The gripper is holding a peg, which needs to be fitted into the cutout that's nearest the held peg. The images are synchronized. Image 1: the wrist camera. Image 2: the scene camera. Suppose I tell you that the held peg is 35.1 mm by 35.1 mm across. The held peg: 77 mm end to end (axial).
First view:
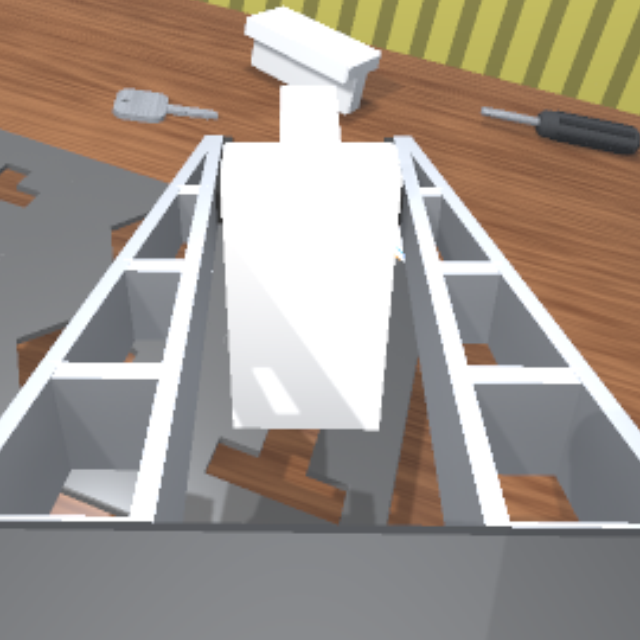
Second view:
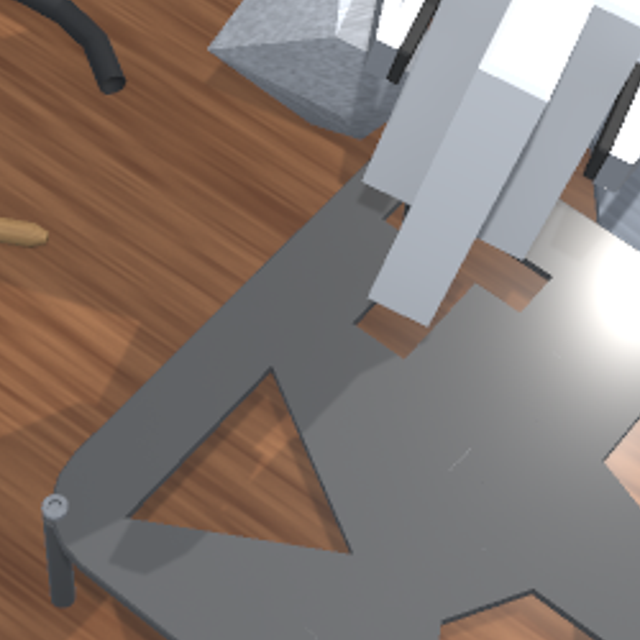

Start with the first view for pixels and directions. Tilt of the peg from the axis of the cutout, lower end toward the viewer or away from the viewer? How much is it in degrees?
4 deg away
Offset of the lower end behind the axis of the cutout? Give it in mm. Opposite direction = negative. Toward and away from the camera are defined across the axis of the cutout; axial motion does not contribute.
5.3
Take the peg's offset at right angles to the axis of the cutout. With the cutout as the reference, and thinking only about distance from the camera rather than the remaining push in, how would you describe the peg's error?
Further from the camera than the target
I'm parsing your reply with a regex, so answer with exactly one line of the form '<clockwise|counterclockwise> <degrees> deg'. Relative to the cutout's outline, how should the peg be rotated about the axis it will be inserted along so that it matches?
clockwise 16 deg
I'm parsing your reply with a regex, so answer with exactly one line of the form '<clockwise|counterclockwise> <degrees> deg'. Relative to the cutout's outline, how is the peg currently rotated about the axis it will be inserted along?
counterclockwise 16 deg
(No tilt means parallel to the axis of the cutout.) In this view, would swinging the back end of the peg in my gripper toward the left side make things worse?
Yes
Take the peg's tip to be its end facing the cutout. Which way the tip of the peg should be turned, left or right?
It should be turned to the left.
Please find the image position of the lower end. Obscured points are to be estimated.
(305, 373)
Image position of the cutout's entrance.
(289, 441)
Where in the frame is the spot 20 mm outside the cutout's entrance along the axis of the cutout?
(303, 389)
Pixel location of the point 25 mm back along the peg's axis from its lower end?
(306, 303)
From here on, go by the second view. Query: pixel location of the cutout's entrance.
(431, 284)
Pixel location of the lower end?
(428, 247)
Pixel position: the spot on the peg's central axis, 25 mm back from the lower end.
(464, 178)
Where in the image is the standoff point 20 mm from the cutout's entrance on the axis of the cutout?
(440, 228)
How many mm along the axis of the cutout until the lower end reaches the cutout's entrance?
20.1 mm
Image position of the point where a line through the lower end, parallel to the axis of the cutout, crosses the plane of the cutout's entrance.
(419, 303)
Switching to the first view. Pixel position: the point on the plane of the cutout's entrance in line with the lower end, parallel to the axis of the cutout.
(291, 425)
